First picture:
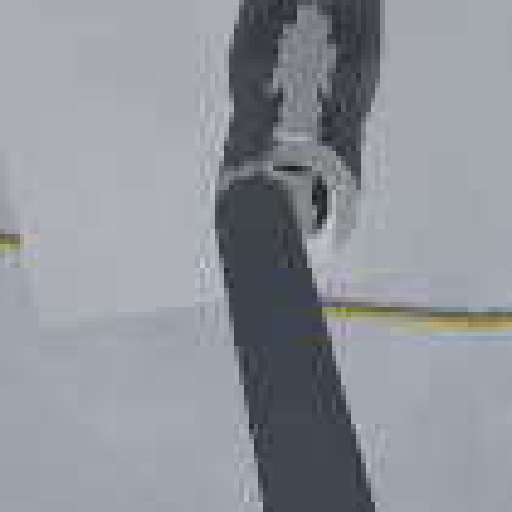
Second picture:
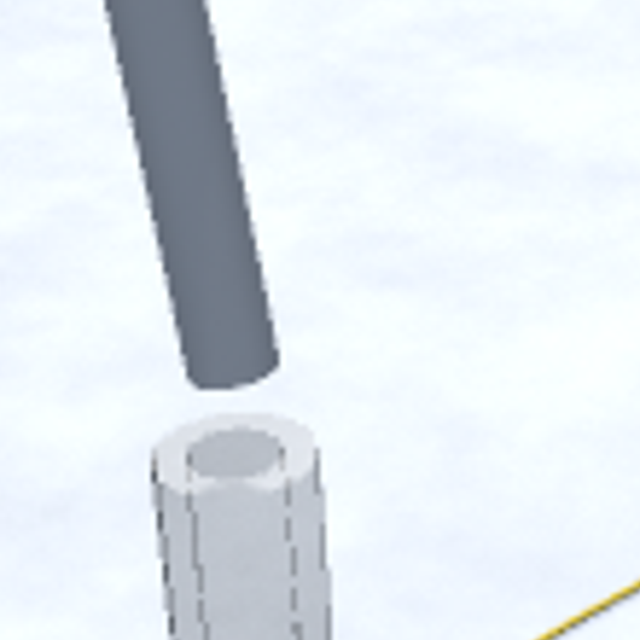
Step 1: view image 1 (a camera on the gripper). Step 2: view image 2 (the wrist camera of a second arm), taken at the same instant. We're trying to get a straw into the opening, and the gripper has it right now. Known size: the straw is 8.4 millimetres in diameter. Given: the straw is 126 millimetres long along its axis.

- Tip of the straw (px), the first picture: [254, 213]
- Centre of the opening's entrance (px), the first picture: [286, 203]
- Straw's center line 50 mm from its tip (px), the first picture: [295, 403]
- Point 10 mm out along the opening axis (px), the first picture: [282, 234]
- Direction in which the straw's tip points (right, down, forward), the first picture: [-0.13, -0.23, 0.96]
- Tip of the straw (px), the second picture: [233, 368]
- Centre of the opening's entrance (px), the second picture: [234, 453]
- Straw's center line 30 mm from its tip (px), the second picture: [166, 52]
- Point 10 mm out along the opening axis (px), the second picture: [225, 359]
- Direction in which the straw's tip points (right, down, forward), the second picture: [0.21, 0.91, 0.35]
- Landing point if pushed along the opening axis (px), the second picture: [243, 474]
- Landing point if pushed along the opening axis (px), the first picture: [259, 179]
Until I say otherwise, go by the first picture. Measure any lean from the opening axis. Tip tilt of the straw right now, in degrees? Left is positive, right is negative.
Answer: +7°
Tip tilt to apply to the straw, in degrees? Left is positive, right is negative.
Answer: -7°
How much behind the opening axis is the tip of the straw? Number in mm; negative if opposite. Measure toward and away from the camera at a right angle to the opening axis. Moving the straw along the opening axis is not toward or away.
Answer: -2
